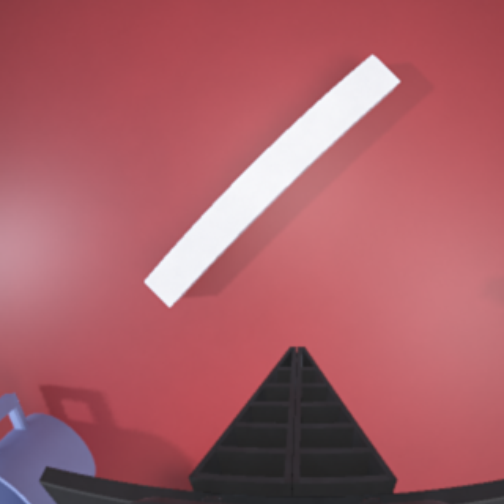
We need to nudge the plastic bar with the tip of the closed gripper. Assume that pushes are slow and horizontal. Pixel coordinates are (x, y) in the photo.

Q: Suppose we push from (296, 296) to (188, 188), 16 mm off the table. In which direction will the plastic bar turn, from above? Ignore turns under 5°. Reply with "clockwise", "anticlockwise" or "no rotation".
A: clockwise
